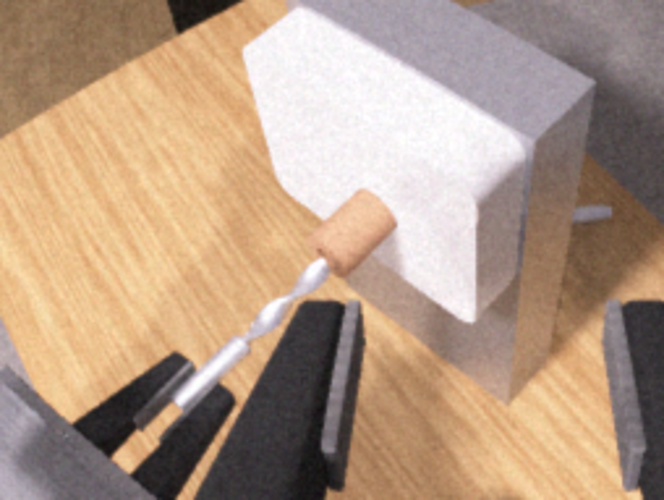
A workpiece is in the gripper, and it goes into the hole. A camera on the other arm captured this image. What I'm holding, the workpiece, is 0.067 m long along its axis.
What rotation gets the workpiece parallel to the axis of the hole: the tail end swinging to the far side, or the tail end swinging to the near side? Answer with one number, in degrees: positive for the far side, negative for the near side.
-10
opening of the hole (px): (326,257)
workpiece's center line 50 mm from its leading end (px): (215,369)
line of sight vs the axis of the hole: 72°
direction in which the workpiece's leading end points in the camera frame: [0.70, -0.67, 0.25]
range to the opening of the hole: 30.5 cm
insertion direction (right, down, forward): [0.63, -0.66, 0.41]
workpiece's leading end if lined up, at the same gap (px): (315,268)
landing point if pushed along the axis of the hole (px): (337,254)
